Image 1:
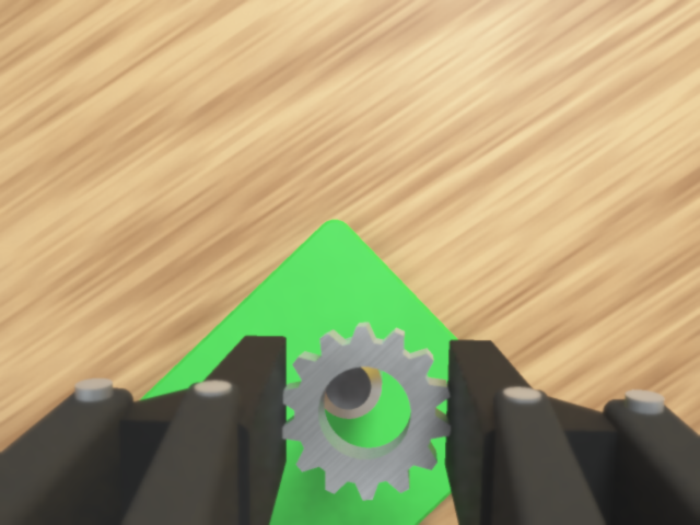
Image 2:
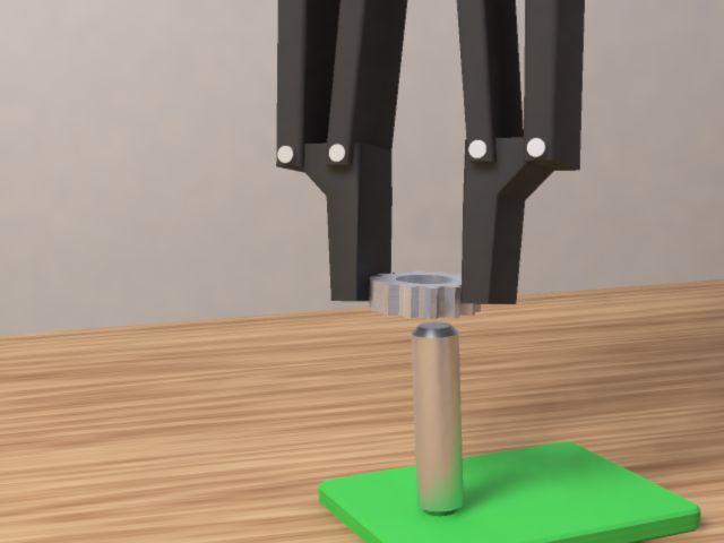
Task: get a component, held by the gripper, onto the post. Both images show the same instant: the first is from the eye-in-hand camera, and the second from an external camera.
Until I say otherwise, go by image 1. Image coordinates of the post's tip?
(348, 386)
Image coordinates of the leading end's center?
(367, 404)
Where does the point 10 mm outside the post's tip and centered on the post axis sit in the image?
(345, 394)
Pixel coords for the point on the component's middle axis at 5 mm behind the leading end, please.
(365, 409)
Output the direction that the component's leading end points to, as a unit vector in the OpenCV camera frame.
[0.09, -0.01, 1.00]
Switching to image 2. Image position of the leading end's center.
(424, 309)
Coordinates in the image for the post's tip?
(434, 325)
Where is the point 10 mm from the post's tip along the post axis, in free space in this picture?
(433, 287)
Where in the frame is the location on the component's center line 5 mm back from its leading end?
(425, 290)
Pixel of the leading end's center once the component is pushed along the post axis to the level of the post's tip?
(425, 322)
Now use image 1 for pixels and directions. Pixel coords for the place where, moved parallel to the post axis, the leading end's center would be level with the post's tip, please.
(367, 401)
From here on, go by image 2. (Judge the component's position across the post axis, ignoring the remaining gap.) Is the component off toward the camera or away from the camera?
away from the camera
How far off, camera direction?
4 mm too far from the camera.
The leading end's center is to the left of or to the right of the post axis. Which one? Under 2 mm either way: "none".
left
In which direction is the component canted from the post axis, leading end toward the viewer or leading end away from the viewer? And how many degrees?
toward, 1°
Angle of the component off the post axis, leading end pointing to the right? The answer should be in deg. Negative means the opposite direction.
-3
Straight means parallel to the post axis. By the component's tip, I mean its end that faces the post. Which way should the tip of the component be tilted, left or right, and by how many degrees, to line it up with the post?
Right, 3 degrees
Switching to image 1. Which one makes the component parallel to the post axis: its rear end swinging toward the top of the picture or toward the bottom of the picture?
up
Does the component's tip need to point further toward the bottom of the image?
Yes
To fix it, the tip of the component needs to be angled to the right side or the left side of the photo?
It needs to be angled to the left side.
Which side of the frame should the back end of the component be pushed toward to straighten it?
Right
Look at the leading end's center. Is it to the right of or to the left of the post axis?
right
